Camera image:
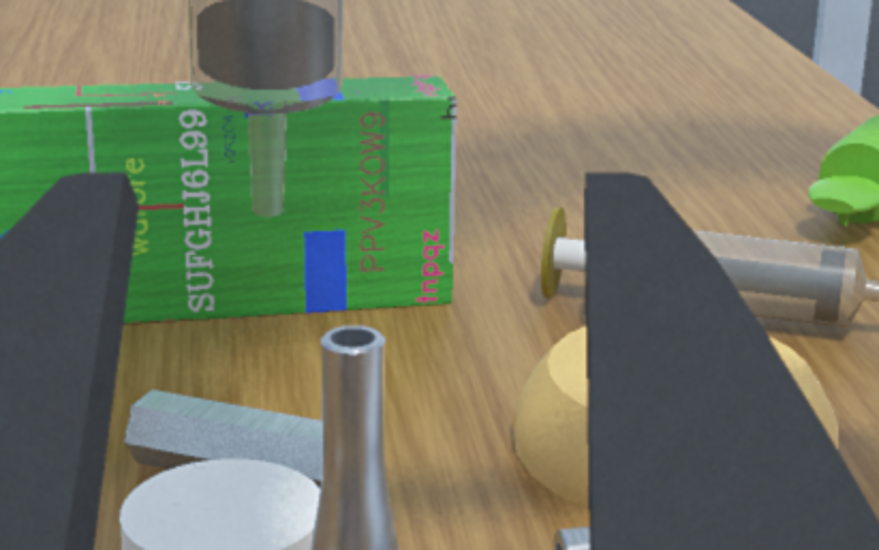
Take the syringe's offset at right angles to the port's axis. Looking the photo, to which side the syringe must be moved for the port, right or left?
Right
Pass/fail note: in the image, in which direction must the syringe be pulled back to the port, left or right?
Right
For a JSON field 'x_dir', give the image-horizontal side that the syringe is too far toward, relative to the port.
left
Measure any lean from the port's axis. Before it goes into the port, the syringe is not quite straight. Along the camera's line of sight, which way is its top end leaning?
Toward the camera
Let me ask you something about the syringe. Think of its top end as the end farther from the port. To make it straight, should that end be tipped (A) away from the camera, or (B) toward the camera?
A
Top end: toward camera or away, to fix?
away
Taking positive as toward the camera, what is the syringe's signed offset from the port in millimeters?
-7.8 mm
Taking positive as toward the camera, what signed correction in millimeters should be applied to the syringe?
+7.8 mm
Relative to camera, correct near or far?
Near
